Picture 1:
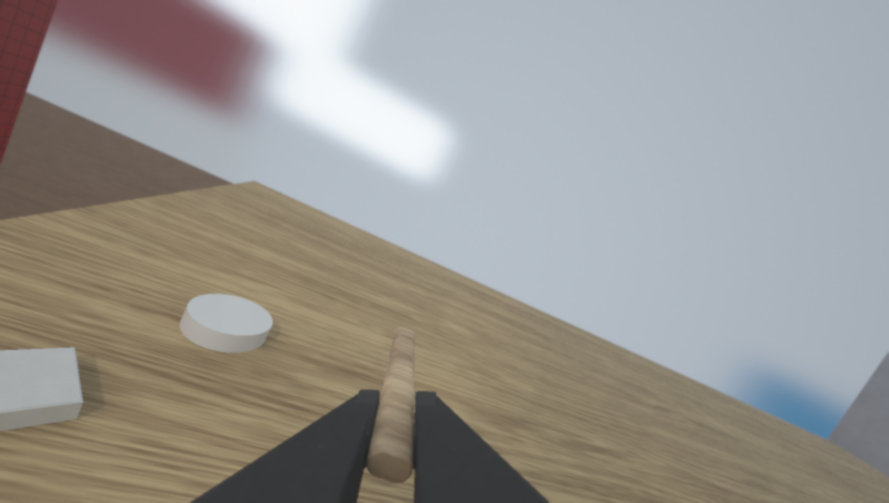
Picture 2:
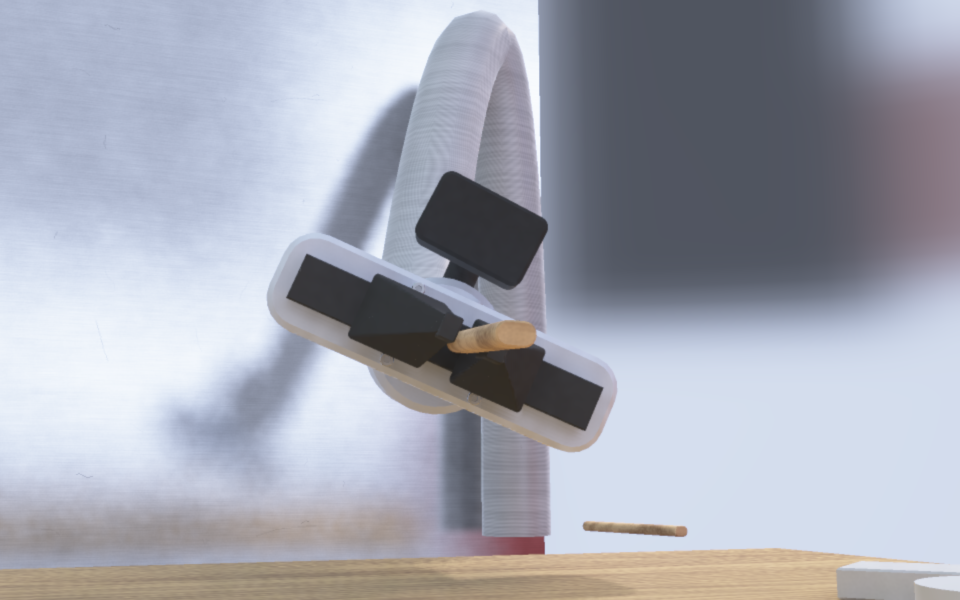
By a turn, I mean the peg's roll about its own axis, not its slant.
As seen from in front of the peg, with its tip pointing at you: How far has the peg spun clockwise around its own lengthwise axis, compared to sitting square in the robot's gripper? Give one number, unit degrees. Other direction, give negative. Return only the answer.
-19
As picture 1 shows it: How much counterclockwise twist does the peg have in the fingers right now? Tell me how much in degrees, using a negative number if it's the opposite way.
-19
